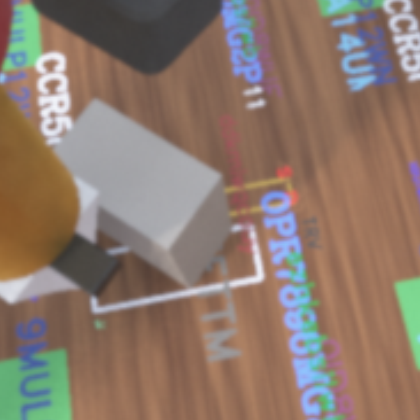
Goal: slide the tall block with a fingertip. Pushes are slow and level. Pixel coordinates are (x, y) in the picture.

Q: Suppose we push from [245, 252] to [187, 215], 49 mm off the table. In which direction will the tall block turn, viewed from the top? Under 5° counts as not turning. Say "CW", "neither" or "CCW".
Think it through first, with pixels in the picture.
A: In the picture, it goes mostly left.
The center of mass is at [146, 201]. Projected to the push's height, it's at [138, 185].
The push's line passes through the center of mass.
Pushing left, through the center of mass, slides it with almost no turn.
Answer: neither
